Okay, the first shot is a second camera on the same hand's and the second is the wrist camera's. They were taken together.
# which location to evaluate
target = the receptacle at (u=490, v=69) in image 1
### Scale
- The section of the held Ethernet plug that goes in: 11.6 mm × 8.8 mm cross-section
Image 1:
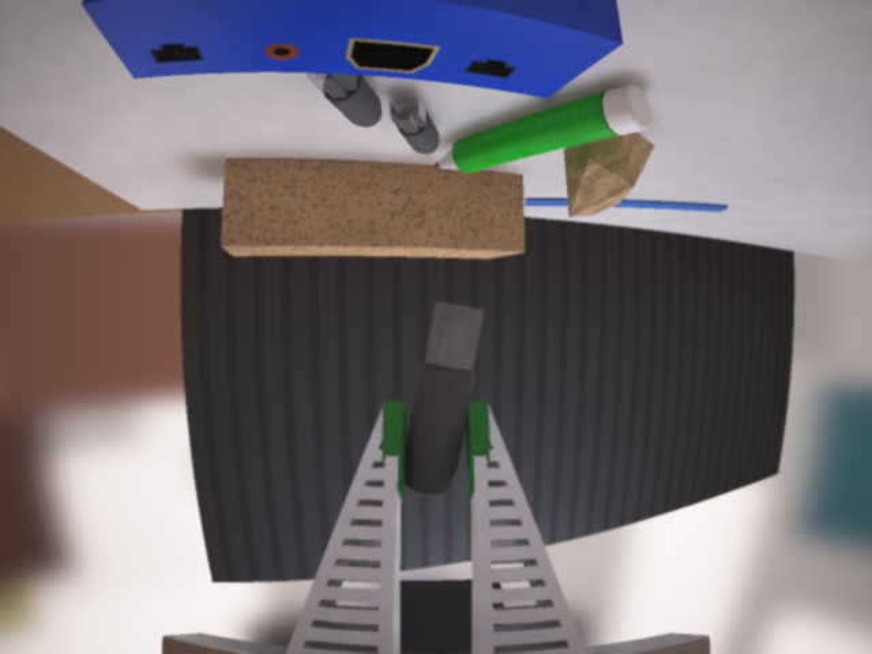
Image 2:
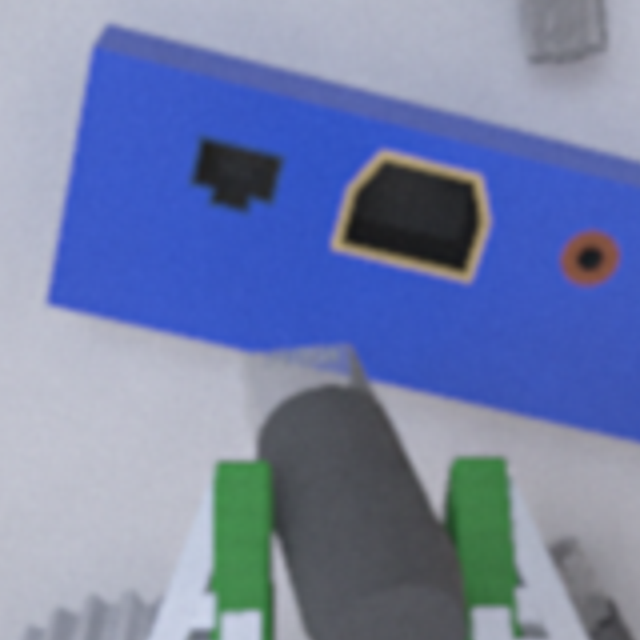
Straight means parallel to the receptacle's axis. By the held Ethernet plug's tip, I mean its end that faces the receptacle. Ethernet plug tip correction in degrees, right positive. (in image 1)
-10.0
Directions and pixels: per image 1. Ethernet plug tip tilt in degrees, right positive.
10.0
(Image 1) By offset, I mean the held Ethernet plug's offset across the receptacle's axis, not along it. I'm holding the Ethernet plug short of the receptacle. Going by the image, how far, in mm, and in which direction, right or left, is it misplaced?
8.5 mm, left
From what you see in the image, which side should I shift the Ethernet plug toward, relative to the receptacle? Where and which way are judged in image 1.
The right
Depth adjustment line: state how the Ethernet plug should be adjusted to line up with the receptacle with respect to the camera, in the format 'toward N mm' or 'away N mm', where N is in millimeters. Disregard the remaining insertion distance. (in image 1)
away 4.4 mm
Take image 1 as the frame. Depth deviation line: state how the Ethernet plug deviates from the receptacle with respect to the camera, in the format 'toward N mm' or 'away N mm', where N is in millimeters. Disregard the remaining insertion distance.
toward 4.4 mm
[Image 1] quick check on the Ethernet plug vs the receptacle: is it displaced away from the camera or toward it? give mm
toward the camera, 4.4 mm
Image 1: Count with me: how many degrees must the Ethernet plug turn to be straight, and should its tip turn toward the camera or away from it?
4.0 degrees, toward the camera.
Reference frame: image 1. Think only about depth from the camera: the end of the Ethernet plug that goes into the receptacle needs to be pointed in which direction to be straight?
Toward the camera
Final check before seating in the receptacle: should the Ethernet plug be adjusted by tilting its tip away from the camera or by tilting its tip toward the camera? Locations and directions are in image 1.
It should be adjusted by tilting its tip 4.0° toward the camera.
